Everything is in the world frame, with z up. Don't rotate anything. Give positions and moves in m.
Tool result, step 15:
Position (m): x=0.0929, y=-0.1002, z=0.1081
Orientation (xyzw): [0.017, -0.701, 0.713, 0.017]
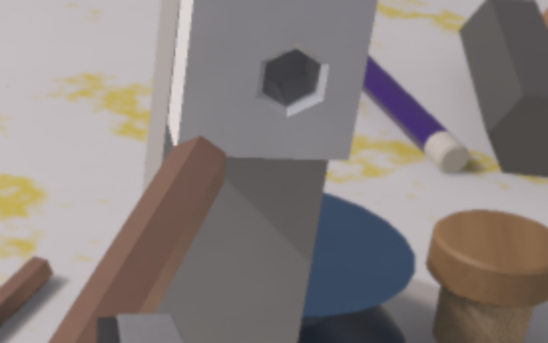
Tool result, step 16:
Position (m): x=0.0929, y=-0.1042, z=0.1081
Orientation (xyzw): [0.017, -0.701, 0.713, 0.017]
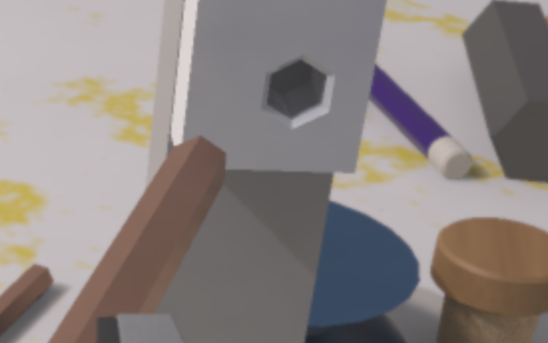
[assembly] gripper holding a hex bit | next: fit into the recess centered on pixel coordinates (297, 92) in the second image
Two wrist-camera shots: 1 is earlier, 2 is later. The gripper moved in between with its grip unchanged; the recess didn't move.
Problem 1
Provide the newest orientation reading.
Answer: [0.017, -0.701, 0.713, 0.017]

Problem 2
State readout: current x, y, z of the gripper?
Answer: x=0.0929, y=-0.1042, z=0.1081

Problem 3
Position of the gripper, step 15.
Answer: x=0.0929, y=-0.1002, z=0.1081
